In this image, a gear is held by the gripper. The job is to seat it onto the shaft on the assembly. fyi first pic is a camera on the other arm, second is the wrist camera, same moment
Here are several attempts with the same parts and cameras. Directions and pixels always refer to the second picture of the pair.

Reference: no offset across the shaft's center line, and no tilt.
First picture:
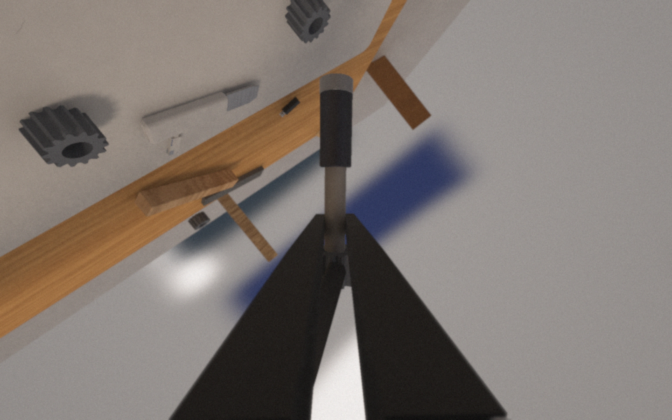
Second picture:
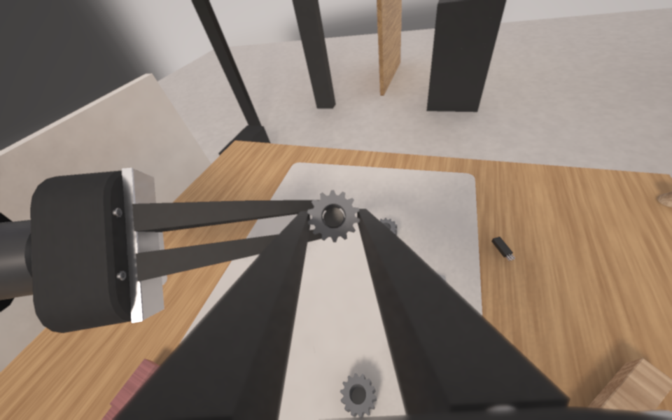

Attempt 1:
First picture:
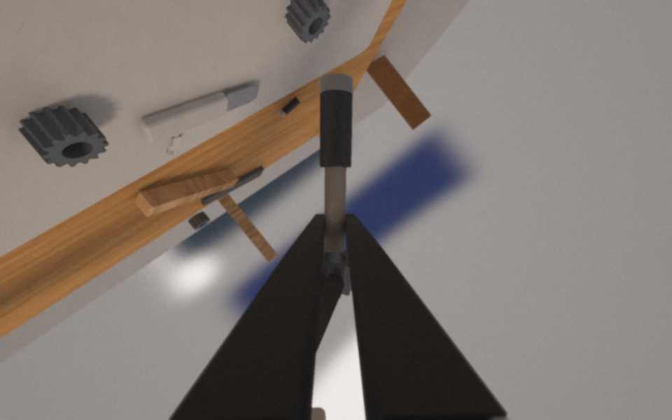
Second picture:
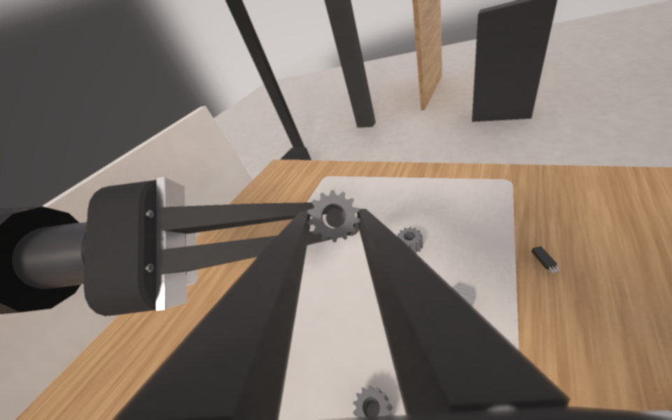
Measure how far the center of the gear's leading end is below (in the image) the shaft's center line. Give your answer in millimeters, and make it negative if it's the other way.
0.0
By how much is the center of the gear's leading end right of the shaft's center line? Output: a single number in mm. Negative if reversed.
-0.2
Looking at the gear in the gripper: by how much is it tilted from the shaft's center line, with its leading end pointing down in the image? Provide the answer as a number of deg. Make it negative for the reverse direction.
-4
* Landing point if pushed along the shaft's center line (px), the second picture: x=334, y=217
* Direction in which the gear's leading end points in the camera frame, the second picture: [-0.01, 0.06, 1.00]

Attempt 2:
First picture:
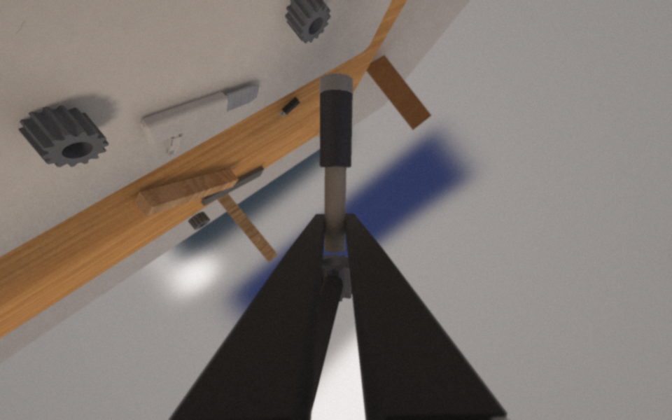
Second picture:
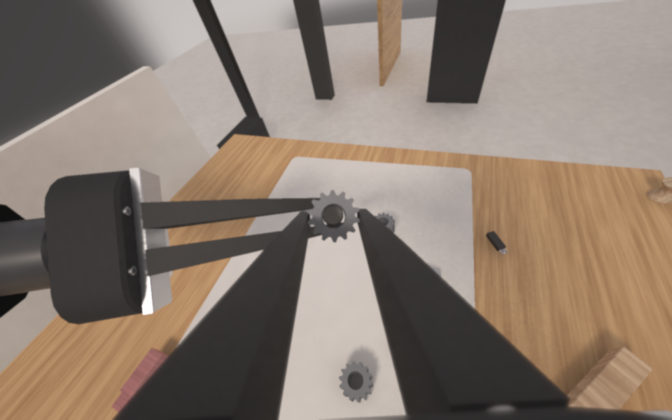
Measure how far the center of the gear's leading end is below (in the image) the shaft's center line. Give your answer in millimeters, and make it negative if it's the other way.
1.5
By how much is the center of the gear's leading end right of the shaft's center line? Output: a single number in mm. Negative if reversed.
0.5
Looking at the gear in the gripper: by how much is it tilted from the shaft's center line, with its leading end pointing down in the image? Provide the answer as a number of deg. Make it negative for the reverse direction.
2
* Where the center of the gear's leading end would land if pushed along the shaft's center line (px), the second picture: x=333, y=217
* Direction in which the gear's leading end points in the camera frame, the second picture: [-0.01, 0.06, 1.00]

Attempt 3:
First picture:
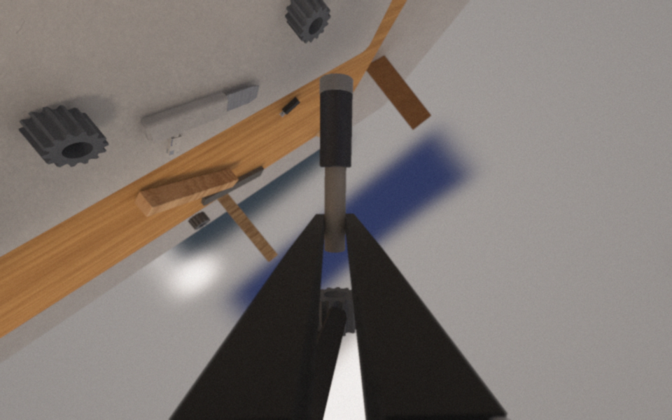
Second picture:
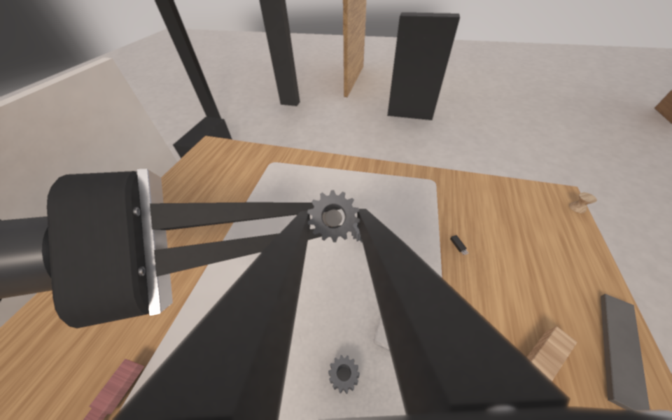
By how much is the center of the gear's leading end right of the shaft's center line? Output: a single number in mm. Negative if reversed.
-4.3
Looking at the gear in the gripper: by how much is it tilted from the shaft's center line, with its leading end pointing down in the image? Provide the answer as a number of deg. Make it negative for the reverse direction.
0
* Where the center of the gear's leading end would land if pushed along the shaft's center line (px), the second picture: x=328, y=218
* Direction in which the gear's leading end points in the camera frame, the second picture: [-0.01, 0.06, 1.00]

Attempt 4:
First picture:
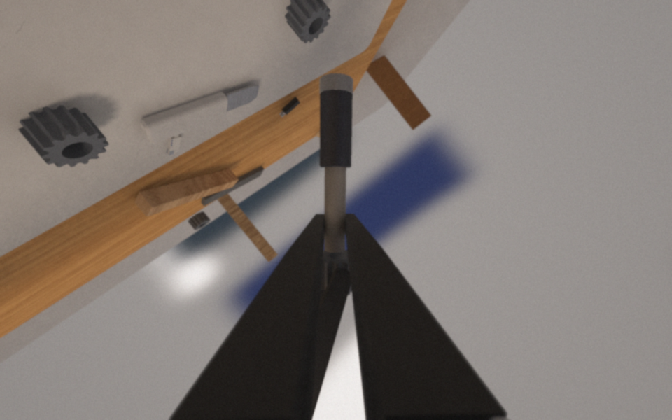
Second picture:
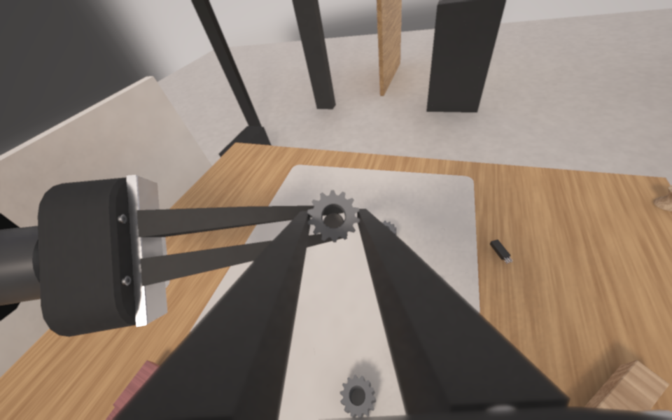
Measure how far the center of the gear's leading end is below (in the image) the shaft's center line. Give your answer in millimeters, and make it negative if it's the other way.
-3.4
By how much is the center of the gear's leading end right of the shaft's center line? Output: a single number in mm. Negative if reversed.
0.1
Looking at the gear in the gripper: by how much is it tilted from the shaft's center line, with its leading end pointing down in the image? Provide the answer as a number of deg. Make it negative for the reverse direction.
0
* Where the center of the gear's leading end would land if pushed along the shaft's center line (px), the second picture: x=333, y=217
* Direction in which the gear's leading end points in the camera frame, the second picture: [-0.01, 0.06, 1.00]

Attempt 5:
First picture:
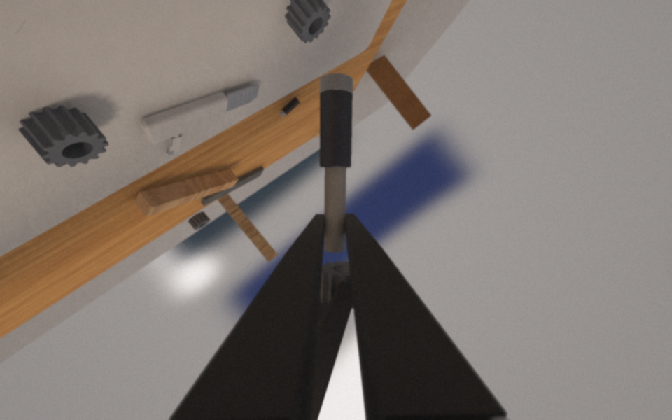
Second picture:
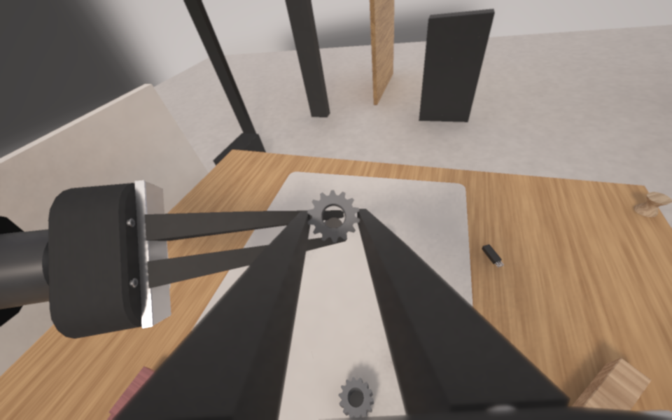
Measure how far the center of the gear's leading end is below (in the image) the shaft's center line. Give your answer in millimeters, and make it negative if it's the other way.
-5.7
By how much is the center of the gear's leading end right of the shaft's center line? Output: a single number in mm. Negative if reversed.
-0.6
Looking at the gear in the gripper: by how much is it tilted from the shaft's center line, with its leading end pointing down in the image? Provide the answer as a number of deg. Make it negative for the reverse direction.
-2
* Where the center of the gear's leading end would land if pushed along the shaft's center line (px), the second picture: x=333, y=218
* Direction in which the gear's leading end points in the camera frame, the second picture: [-0.01, 0.06, 1.00]
